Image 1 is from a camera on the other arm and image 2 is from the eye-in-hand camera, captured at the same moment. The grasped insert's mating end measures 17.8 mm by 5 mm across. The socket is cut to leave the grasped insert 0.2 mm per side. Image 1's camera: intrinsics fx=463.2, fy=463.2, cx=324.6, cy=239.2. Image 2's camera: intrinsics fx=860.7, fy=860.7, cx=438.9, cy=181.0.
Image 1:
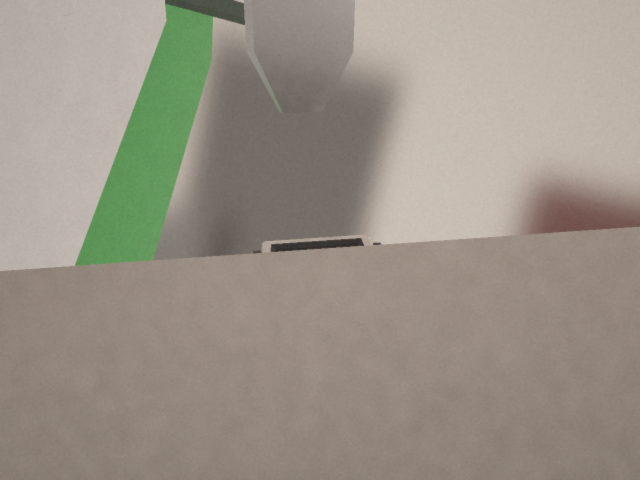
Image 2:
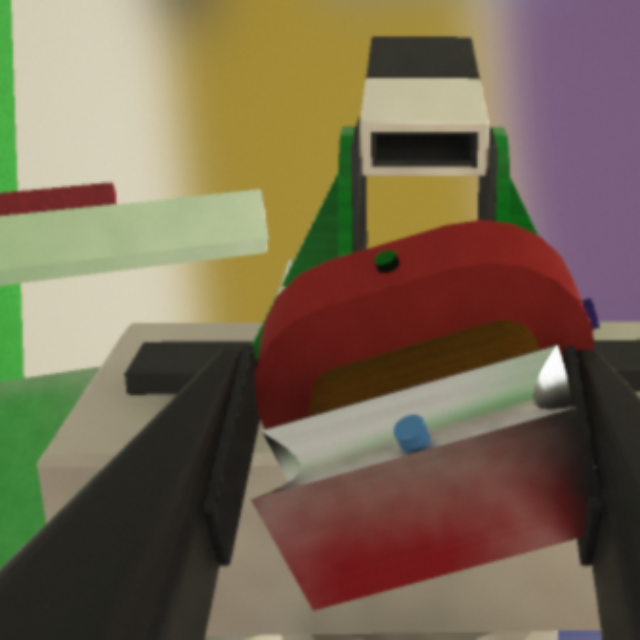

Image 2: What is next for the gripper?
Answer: Swing the grasped insert's back end 2° to the left, pivoting on its leading end. Twist it 18° clockwise, as seen from its back end. Move the grasped insert 2.3 mm to the right and 3.2 mm nearer to the camera. Then push it straight in.
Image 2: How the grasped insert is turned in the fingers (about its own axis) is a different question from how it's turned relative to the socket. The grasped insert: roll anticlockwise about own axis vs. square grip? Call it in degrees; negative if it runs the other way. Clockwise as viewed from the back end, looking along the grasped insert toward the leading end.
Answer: +17
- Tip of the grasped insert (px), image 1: (301, 111)
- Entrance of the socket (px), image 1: (317, 248)
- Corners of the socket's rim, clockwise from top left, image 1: (275, 245), (357, 240), (361, 250), (275, 256)
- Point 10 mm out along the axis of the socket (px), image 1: (315, 204)
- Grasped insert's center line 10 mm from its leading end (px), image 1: (300, 51)
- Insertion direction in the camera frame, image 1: [0.03, 0.91, 0.42]
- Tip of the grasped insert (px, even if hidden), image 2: (413, 246)
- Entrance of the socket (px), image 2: (424, 149)
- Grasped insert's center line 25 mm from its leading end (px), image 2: (421, 341)
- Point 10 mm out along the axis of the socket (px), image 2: (425, 173)
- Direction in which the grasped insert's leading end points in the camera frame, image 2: [-0.07, -0.44, 0.90]
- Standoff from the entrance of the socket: 29.4 mm
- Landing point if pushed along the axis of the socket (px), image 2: (412, 165)
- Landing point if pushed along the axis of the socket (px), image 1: (308, 255)
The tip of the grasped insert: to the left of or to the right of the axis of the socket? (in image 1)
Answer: Left
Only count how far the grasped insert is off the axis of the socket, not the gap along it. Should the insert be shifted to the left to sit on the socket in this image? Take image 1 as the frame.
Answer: No
